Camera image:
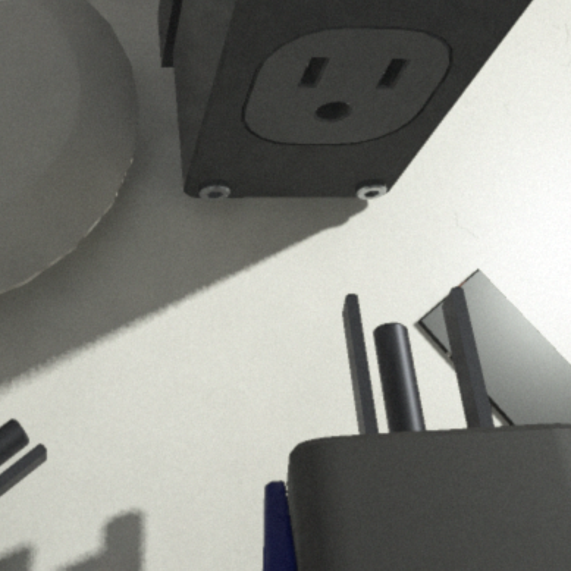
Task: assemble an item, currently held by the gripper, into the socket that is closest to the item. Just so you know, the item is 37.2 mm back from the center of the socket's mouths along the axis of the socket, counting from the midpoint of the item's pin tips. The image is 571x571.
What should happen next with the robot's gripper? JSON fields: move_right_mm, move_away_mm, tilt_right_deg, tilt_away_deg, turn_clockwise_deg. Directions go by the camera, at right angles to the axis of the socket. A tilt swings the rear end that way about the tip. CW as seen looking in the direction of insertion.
{"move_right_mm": -0.8, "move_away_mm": 3.9, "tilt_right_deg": 2, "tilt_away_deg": 2, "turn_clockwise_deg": 13}
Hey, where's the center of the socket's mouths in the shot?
[343, 92]
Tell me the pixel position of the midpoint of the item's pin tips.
[394, 312]
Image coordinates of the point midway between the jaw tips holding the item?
[417, 485]
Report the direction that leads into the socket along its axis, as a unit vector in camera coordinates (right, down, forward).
[-0.08, -0.85, 0.51]
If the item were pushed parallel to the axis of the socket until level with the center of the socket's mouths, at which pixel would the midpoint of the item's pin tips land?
[345, 78]
